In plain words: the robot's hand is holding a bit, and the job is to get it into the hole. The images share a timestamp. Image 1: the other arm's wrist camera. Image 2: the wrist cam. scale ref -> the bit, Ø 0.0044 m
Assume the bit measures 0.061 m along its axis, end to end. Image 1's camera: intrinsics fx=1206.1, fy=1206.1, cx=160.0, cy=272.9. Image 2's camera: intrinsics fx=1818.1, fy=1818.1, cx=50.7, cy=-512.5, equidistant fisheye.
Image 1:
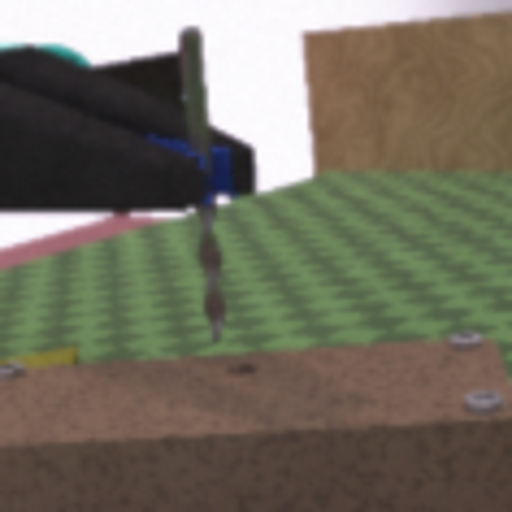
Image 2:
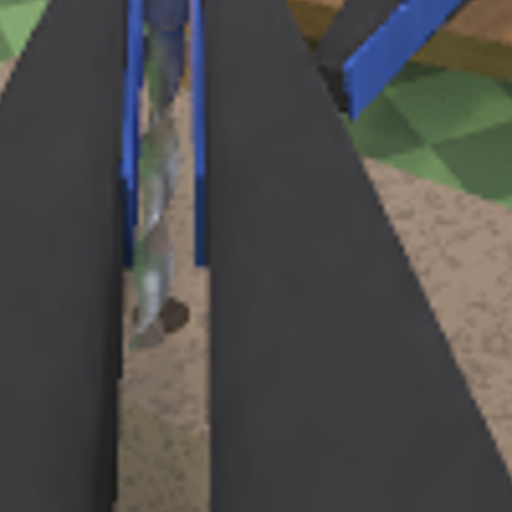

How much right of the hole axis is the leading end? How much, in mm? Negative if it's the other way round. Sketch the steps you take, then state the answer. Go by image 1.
Leading end at [216, 338], hole at [241, 370]
Gap along the axis ≈ 4.4 mm
Pushed straight in, it lands at [219, 359]
Its miss has a component of 20.7 px left
Scale that way ≈ 5.25 px/mm
Offset = 20.7 / 5.25 = 3.9 mm
Answer: -3.9
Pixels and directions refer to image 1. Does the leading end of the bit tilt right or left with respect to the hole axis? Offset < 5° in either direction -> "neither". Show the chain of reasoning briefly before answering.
Leading end at [216, 338]
50 mm back along its center line: [195, 91]
If it were straight, that would be at [188, 78]
The difference has a component of 5.8 px right
At about 5.56 px/mm, that's 5.8 / 5.56 = 1.0 mm
Its rear end leans asin(1.0 / 50) = 1° that way, so its leading end points left
Answer: neither
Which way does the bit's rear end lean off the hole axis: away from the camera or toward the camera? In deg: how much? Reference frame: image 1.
Toward, 15°
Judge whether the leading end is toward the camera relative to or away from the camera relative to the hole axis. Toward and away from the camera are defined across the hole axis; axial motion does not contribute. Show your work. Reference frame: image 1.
Image 1: leading end at [216, 338], hole at [241, 370]
Image 2: leading end at [146, 344], hole at [159, 316]
Let g be the gap along the axis, d the offset away from image 1's camera, and s the offset to the right in image 1
s ≈ -3.9 mm
In image 1 it looks 6.5 mm out along the axis: 0.96 g + 0.29 d = 6.5
In image 2 it looks -2.7 mm out along the axis: 0.75 g - 0.54 d + 0.38 s = -2.7
Solving: g = 4.3 mm, d = 8.2 mm
Answer: Away
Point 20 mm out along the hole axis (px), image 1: [230, 266]
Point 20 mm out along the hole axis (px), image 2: [146, 163]
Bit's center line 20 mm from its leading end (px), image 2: [157, 159]
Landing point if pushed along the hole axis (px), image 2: [149, 375]
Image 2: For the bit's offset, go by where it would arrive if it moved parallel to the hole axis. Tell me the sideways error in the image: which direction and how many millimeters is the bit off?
Left, 1.6 mm
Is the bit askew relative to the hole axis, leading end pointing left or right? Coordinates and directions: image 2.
Left
